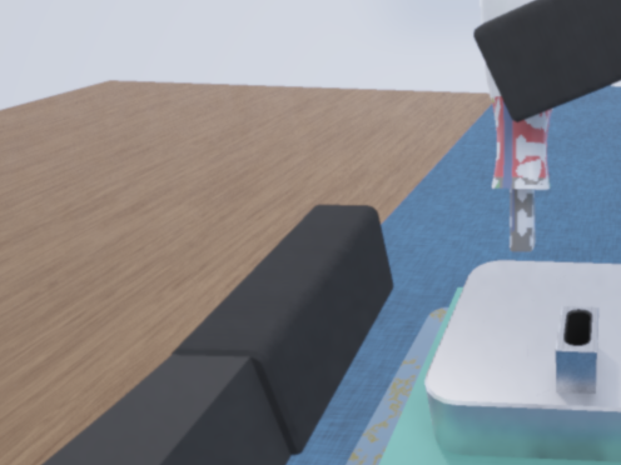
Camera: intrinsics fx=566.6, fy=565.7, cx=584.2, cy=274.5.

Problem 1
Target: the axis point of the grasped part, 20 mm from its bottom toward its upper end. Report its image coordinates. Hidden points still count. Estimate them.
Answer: [523, 153]

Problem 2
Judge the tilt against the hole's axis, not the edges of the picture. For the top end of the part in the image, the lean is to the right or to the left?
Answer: right

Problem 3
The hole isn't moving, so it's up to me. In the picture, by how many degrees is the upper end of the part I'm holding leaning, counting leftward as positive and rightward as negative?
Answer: -2°

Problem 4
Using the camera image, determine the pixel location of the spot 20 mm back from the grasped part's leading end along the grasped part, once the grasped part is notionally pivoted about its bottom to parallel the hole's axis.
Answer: [518, 158]

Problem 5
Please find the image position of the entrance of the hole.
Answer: [578, 326]

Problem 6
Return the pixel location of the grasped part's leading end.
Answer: [522, 248]

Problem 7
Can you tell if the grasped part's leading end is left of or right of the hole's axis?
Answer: left

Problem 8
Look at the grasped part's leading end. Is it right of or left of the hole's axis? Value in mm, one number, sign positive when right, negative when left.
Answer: -12.5

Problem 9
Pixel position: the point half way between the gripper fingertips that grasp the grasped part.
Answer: [516, 51]

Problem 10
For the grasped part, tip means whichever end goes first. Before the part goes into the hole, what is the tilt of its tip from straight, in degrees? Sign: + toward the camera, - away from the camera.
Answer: +21°

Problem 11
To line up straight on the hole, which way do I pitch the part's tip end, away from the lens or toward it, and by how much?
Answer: Away from the lens, 21°

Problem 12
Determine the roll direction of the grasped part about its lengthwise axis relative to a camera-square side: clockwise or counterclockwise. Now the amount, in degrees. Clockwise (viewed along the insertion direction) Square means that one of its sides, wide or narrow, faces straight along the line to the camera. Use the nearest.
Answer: 4° clockwise

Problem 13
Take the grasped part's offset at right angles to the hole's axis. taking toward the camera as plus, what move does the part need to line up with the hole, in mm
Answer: -9.2 mm

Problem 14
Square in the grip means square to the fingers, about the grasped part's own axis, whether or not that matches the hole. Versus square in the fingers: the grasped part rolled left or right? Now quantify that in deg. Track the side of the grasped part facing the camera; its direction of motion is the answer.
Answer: 4° right

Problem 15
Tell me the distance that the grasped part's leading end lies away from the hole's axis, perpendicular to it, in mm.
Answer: 15.6
